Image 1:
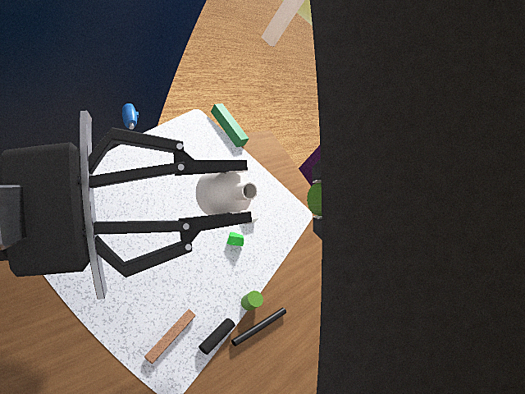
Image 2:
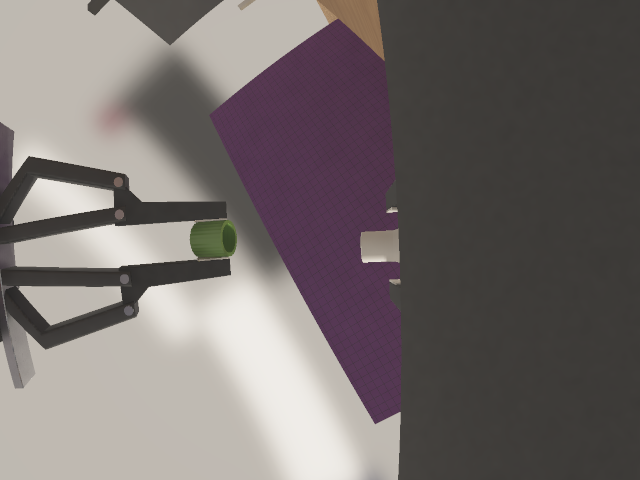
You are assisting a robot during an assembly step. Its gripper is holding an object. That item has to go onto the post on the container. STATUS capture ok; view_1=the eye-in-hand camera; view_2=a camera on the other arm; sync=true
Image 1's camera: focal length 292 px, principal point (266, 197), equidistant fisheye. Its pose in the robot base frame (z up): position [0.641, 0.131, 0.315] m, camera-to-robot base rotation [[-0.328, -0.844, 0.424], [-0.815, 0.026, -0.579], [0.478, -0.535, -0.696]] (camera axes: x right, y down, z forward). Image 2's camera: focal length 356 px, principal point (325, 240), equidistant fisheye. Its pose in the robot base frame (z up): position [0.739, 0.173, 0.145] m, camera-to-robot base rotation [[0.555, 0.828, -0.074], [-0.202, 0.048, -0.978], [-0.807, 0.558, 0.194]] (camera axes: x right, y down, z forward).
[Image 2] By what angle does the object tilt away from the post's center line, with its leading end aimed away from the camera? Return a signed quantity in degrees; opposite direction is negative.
0

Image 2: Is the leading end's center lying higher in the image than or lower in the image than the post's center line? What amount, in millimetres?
7 mm higher

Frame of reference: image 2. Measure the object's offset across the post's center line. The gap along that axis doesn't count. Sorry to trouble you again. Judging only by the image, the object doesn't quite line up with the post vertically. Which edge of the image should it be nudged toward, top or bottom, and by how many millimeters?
Bottom, 7 mm

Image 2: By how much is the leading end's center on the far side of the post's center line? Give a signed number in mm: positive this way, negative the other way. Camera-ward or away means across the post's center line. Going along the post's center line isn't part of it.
3

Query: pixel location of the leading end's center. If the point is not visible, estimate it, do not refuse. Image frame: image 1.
(318, 199)

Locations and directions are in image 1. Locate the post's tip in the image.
(249, 191)

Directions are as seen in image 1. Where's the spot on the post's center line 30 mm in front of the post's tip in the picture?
(274, 189)

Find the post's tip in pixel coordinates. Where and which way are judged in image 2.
(362, 247)

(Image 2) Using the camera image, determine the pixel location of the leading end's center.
(229, 238)

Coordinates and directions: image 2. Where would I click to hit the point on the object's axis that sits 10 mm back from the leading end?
(211, 239)

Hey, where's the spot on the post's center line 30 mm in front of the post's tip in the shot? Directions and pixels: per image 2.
(296, 249)

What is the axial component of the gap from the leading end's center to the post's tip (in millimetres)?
66

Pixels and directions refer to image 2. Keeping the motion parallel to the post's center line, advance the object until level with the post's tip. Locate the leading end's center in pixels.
(362, 231)

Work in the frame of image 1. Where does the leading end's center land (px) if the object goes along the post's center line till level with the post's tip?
(254, 200)
